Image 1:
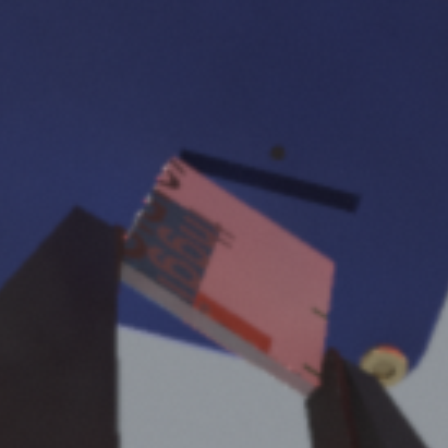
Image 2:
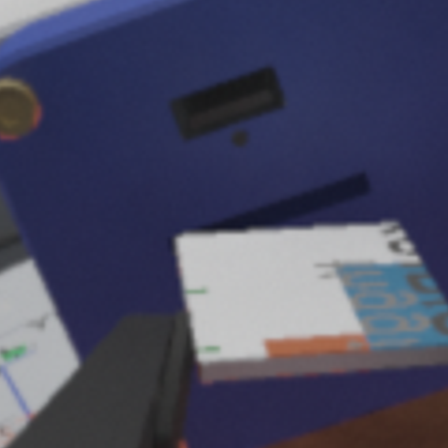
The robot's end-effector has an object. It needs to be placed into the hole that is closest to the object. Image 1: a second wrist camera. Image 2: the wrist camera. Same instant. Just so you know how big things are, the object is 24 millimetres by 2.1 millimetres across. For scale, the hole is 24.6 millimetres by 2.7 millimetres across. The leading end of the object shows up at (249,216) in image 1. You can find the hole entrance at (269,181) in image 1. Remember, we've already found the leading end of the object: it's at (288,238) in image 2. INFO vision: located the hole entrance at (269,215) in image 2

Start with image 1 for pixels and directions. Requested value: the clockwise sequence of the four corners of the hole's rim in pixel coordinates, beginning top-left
(181,148), (361,195), (355,213), (176,167)
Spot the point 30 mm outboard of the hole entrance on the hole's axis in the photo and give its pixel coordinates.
(266,276)
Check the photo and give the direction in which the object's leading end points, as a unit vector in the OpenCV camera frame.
[0.15, -0.41, 0.90]
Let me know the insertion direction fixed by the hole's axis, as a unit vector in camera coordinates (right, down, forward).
[0.07, -0.43, 0.90]
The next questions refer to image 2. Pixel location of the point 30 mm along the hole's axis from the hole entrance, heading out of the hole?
(279,326)
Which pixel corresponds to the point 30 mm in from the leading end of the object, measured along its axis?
(332,352)
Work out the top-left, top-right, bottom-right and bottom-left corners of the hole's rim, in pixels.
(166,239), (365,171), (372,192), (174,259)
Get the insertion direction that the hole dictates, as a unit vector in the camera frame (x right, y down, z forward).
[-0.06, -0.42, 0.90]
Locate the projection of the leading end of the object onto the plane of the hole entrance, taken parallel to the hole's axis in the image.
(283,202)
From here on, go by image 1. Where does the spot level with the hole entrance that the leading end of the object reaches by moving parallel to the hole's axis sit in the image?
(251,184)
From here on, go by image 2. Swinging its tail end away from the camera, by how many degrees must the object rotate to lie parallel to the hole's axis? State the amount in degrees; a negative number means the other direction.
1
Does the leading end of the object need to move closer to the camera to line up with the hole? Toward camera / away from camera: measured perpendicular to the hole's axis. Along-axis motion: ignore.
no
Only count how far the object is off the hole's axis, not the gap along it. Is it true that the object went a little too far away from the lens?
No
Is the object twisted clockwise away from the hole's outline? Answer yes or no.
Yes
